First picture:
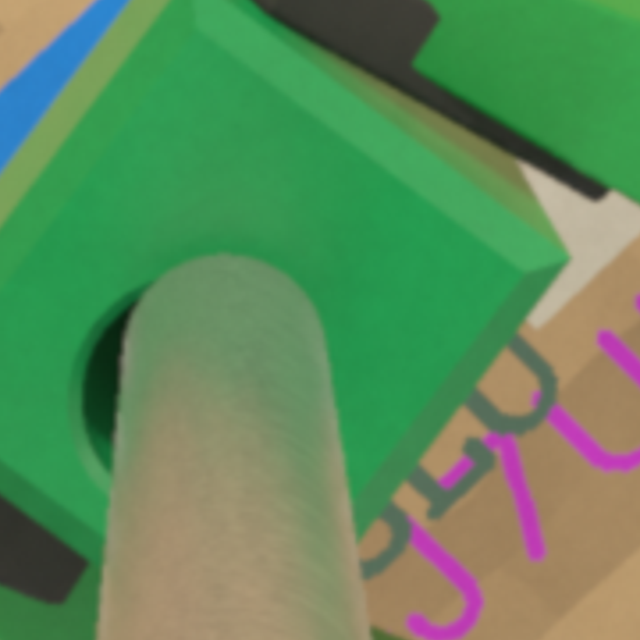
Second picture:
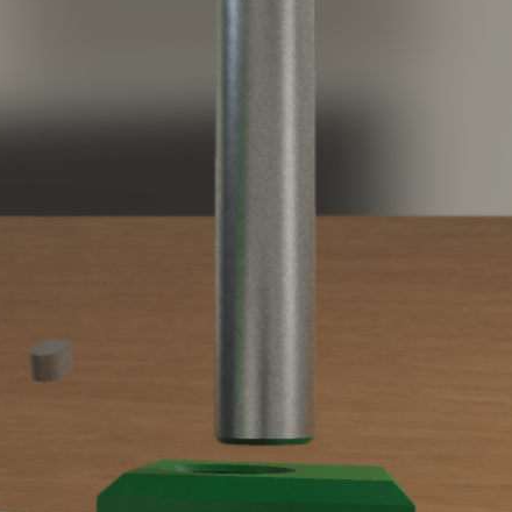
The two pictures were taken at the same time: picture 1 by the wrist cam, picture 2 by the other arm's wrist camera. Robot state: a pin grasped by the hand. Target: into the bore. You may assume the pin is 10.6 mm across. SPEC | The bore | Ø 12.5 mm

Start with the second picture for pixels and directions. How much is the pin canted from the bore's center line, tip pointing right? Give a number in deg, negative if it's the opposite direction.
+1.3

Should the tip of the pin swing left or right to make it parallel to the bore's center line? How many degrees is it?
Left, 1.3 degrees

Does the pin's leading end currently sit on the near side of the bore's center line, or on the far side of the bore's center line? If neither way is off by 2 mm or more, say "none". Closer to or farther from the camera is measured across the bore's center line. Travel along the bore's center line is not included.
none

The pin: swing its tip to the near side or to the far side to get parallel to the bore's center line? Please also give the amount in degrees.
Near side, 1.2 degrees
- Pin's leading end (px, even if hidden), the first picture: (224, 351)
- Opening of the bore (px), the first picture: (197, 402)
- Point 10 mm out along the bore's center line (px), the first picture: (195, 450)
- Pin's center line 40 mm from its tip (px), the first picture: (232, 606)
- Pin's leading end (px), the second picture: (264, 442)
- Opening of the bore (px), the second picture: (228, 468)
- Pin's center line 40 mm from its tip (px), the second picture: (265, 65)
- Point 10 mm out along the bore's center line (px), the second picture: (231, 369)
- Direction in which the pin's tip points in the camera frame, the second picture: [0.00, 0.99, -0.13]
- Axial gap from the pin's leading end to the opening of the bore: 2.7 mm
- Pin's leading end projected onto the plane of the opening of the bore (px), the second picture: (263, 469)
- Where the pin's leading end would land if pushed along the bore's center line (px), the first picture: (224, 339)
